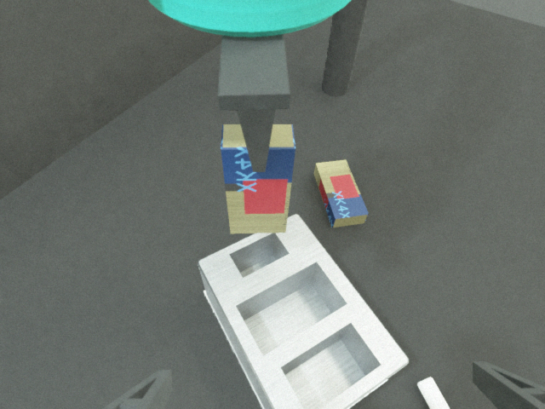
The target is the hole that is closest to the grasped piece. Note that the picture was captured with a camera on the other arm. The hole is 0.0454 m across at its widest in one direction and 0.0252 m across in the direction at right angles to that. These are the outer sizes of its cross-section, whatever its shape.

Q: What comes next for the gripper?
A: Roll the grasped piece 28° counterclockwise, as seen from its upper end. Then push it straight in.

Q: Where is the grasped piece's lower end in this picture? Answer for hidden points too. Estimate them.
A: (257, 222)

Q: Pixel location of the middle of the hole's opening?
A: (259, 253)

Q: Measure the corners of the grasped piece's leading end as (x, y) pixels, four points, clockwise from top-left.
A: (232, 213), (282, 212), (284, 232), (231, 233)

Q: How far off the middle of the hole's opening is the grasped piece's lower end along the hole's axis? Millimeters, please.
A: 50 mm

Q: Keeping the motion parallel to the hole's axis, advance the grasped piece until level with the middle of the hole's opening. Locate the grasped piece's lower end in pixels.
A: (257, 254)

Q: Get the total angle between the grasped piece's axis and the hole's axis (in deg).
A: 0°
